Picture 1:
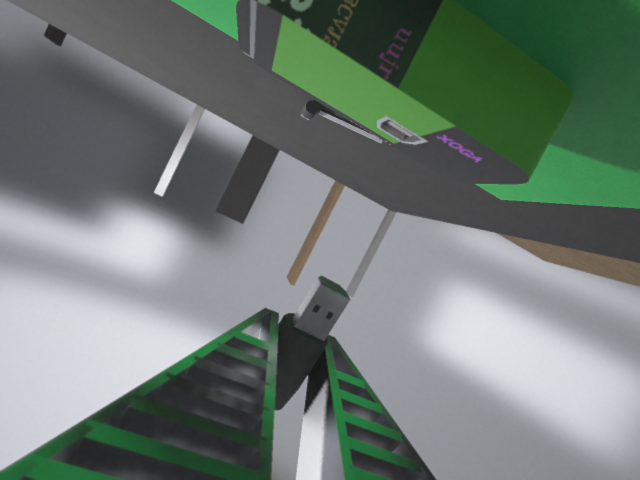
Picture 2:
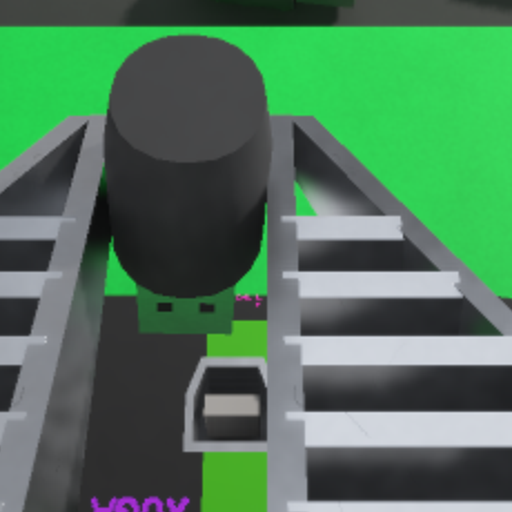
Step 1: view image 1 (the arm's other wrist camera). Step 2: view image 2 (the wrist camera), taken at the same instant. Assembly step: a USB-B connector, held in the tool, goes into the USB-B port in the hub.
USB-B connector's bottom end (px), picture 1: (333, 285)
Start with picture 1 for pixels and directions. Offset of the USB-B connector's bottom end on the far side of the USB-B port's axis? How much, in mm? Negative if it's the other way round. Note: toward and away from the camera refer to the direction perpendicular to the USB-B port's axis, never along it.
1
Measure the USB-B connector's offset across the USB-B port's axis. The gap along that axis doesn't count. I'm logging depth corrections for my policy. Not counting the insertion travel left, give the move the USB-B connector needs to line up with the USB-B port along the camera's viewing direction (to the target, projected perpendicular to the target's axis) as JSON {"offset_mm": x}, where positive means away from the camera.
{"offset_mm": -1}
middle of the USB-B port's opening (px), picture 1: (398, 132)
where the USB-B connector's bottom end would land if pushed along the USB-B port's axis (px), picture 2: (205, 398)
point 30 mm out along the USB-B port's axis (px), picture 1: (337, 251)
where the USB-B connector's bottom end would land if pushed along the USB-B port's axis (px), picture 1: (408, 139)
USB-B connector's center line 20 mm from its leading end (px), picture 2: (188, 182)
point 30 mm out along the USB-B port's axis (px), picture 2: (224, 325)
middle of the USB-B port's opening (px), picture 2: (231, 403)
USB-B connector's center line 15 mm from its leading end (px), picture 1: (300, 337)
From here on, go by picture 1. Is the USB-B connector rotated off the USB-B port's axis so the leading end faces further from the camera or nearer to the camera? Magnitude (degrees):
5° nearer
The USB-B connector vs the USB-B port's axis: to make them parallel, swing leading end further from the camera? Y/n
yes
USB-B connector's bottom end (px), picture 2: (187, 293)
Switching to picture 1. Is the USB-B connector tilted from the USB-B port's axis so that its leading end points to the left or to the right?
right
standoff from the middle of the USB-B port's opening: 38 mm
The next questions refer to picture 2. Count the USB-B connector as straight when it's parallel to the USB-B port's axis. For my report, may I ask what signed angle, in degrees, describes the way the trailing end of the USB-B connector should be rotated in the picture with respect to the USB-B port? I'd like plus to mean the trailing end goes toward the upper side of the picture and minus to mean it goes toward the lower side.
-6°
